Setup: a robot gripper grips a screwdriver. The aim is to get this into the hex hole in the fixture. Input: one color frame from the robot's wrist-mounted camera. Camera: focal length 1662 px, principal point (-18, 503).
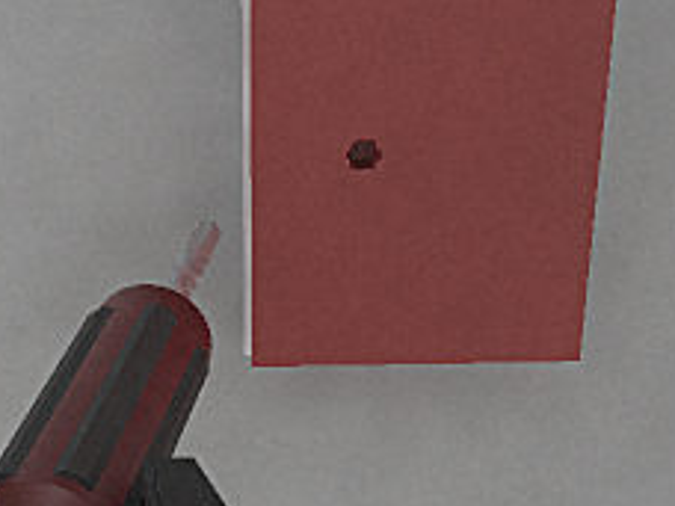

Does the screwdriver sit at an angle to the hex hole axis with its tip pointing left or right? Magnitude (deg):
right, 9°
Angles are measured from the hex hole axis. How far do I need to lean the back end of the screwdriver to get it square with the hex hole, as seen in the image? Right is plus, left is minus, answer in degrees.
9°
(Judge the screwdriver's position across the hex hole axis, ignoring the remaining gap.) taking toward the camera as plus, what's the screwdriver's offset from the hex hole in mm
-6.4 mm
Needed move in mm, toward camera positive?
6.4 mm
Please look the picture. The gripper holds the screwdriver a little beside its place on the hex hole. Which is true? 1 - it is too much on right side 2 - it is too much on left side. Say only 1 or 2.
2
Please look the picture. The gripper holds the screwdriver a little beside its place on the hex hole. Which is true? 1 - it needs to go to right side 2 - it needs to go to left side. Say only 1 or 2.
1
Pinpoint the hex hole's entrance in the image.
(363, 155)
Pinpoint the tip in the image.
(208, 232)
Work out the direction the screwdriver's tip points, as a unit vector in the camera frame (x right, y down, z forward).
[0.29, -0.48, 0.83]
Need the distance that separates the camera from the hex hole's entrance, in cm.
25.8 cm
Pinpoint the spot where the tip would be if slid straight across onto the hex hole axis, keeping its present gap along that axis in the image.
(367, 176)
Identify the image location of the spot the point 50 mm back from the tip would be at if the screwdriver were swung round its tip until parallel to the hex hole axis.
(199, 378)
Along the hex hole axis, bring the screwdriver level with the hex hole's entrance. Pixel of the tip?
(209, 210)
